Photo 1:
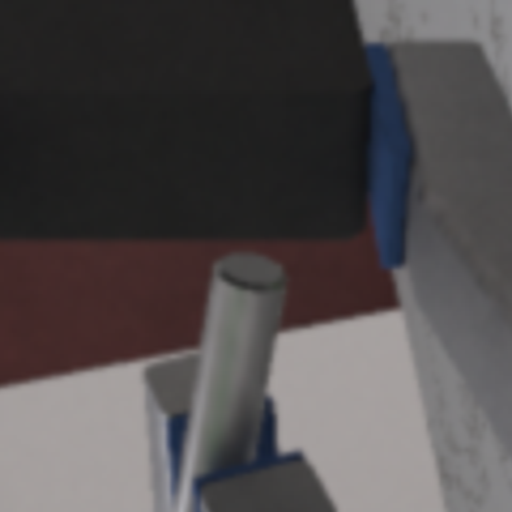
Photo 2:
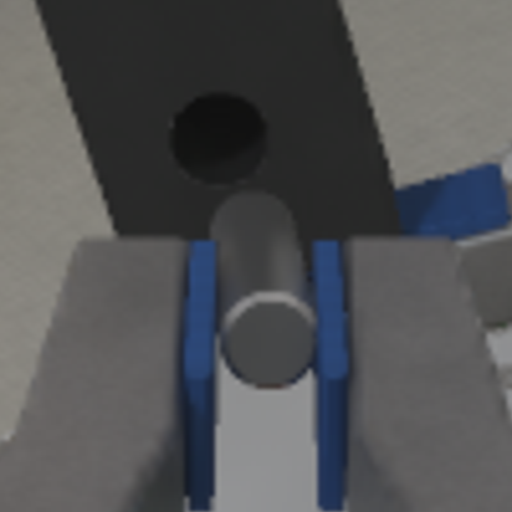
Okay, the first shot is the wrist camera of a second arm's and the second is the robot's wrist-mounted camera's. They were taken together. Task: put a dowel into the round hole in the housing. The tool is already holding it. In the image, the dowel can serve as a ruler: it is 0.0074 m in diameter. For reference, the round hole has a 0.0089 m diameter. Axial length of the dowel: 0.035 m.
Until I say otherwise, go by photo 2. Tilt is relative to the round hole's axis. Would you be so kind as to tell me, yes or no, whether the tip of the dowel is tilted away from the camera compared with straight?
Yes
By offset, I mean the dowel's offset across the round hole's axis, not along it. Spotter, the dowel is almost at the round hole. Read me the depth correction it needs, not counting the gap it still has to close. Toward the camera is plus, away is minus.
+5 mm
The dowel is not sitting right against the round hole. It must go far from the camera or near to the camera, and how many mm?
Near to the camera, by 5 mm.
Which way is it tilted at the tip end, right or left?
left
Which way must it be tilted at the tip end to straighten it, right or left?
right
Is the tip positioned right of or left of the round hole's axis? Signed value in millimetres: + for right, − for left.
3
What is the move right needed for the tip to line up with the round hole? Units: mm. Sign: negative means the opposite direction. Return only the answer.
-3
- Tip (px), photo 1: [251, 268]
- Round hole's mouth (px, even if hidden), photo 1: [198, 174]
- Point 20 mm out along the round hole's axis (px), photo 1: [197, 345]
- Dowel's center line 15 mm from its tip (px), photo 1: [228, 398]
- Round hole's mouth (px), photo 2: [219, 140]
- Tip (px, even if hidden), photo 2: [252, 230]
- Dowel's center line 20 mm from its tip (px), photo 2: [262, 289]
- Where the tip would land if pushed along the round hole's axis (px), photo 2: [251, 189]
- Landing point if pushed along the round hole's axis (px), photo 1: [253, 181]
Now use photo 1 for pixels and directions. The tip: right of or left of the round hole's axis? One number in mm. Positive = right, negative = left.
5
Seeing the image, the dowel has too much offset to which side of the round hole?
The right
